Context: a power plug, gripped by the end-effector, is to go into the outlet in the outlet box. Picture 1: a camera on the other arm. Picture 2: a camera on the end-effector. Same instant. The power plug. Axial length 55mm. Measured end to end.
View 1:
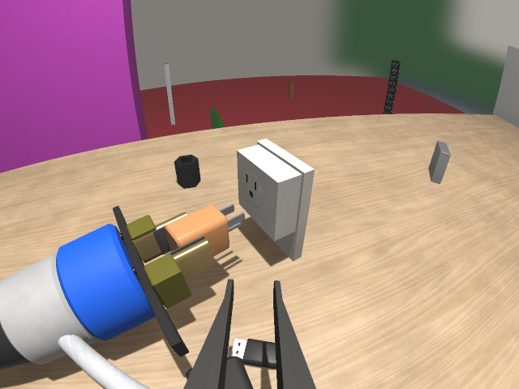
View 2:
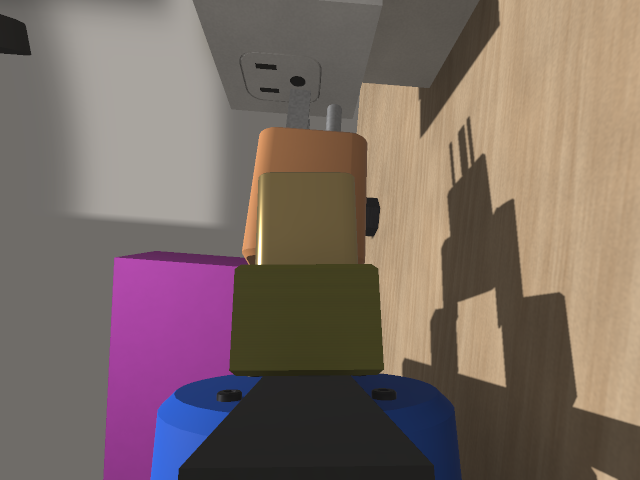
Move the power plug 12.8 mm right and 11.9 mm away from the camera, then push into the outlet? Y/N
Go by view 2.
No. That move goes the wrong way. Tilt the power plug's back end 8° away from the camera, pivoting on its tip. Shift the power plug 12.8 mm left and 11.9 mm away from the camera. Then guide it straight in.
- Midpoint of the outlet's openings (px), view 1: (251, 187)
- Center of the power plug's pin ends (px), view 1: (239, 216)
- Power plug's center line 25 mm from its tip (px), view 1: (211, 231)
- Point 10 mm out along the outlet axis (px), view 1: (239, 191)
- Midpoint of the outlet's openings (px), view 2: (281, 80)
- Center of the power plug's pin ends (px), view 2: (316, 106)
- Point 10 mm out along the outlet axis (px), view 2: (279, 104)
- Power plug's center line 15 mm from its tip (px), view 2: (313, 145)
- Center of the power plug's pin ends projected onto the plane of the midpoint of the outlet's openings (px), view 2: (320, 61)
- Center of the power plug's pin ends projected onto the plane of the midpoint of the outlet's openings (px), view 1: (258, 209)
